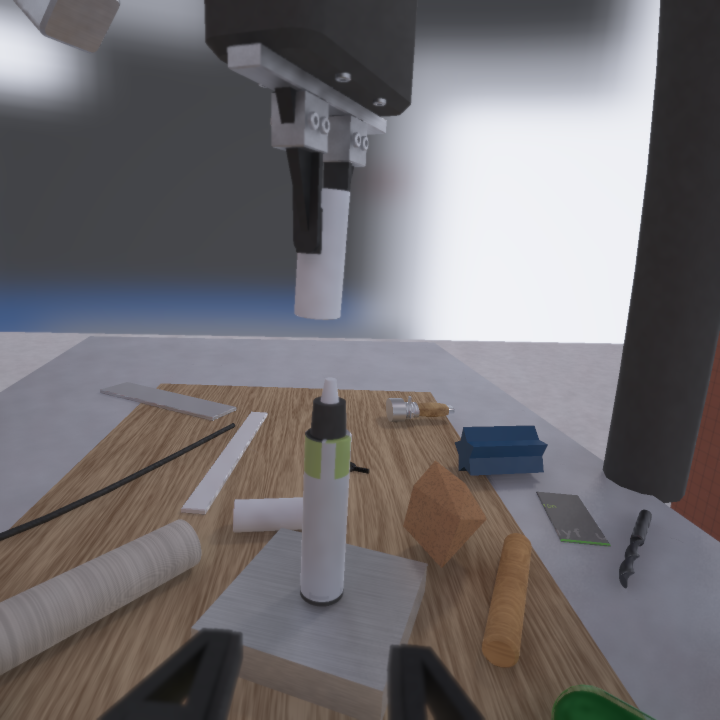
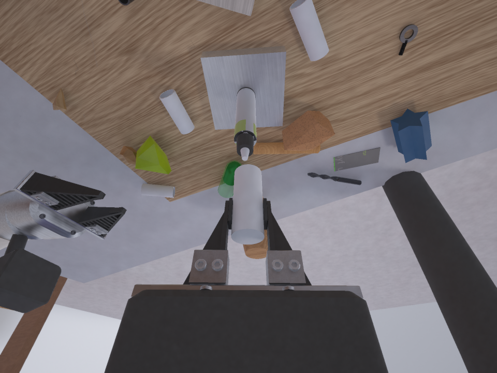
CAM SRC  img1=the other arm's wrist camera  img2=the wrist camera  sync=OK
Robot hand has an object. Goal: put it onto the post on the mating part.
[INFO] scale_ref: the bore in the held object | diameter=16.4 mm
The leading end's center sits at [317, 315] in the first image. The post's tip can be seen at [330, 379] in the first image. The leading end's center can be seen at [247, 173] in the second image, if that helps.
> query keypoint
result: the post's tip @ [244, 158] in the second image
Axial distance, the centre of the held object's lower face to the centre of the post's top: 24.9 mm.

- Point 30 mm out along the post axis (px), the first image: [333, 305]
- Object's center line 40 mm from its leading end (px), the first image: [324, 213]
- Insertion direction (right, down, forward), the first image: [-0.05, 0.97, 0.25]
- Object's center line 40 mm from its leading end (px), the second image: [247, 223]
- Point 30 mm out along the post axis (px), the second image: [244, 187]
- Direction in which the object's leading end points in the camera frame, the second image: [0.00, -0.77, 0.64]
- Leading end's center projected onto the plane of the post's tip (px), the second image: [248, 150]
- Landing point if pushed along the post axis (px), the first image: [315, 374]
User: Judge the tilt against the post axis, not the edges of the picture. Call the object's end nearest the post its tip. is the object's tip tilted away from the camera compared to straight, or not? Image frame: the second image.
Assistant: no
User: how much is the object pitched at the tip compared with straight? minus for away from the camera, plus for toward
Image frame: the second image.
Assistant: +2°
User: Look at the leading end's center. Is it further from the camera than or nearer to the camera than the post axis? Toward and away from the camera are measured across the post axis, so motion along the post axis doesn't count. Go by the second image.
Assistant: Nearer
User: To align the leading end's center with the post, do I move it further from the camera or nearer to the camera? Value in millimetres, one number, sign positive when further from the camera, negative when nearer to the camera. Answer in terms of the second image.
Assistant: 8
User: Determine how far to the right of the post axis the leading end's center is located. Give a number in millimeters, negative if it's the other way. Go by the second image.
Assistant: 2
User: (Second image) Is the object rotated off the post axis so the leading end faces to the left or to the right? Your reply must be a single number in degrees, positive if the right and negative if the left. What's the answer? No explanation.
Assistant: 0
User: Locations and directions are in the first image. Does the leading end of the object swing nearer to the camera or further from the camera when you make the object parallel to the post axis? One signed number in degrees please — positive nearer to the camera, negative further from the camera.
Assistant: 1
